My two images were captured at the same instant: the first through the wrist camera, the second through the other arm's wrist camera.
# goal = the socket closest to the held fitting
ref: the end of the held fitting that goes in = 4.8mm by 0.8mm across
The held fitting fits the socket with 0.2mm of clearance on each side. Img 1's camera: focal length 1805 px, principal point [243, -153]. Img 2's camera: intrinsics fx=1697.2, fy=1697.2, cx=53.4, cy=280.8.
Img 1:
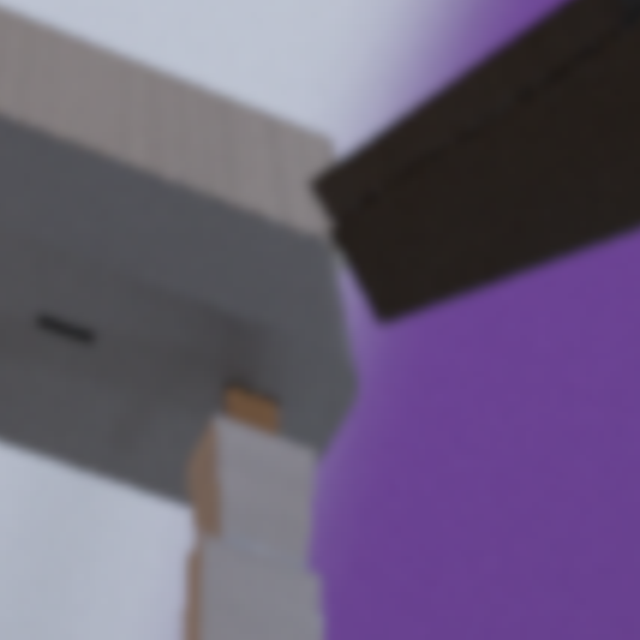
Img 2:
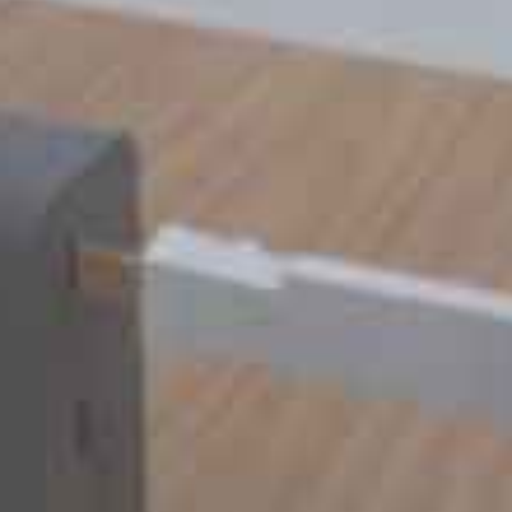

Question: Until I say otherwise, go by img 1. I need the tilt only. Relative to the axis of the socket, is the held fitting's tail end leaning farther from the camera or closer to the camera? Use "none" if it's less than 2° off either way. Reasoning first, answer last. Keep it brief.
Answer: Tip at [250, 398]
20 mm back along its center line: [252, 587]
If it were straight, that would be at [267, 575]
The difference has a component of 10.6 px farther from the camera
At about 10.73 px/mm, that's 10.6 / 10.73 = 1.0 mm
Its tail end leans asin(1.0 / 20) = 3° that way, so its tip points closer to the camera
Answer: Farther
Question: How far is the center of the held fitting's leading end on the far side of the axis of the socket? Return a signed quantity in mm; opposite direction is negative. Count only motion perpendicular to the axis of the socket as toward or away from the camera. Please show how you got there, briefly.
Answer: Img 1: tip at [250, 398], socket at [251, 396]
Img 2: tip at [77, 269], socket at [74, 267]
Let g be the gap along the axis, d the offset away from img 1's camera, and s the offset to the right in img 1
s ≈ -0.1 mm
In img 1 it looks 0.1 mm out along the axis: 0.62 g + 0.79 d = 0.1
In img 2 it looks 0.2 mm out along the axis: 0.91 g + 0.17 d - 0.38 s = 0.2
Solving: g = 0.2 mm, d = 0.0 mm
Answer: 0.0
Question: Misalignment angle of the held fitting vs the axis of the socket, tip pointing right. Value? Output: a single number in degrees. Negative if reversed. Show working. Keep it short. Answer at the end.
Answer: Tip at [250, 398]
20 mm back along its center line: [252, 587]
If it were straight, that would be at [267, 575]
The difference has a component of 15.4 px left
At about 13.71 px/mm, that's 15.4 / 13.71 = 1.1 mm
Its tail end leans asin(1.1 / 20) = 3° that way, so its tip points right
Answer: +3
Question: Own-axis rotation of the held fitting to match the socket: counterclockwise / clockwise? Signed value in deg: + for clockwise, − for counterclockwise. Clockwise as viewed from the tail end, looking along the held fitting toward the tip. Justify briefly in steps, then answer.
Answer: Across its tip, its midline runs from [224, 389] to [275, 407]
Matched to the socket, that would run from [225, 388] to [275, 408]
So it's rolled about 1° counterclockwise
Answer: +1
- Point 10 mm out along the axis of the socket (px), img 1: [259, 479]
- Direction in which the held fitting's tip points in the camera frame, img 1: [0.00, -0.41, 0.91]
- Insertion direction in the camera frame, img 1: [-0.06, -0.36, 0.93]
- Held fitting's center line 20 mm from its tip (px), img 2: [308, 318]
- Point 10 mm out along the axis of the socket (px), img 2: [183, 293]
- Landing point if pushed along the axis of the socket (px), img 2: [74, 268]
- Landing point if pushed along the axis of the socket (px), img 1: [250, 396]
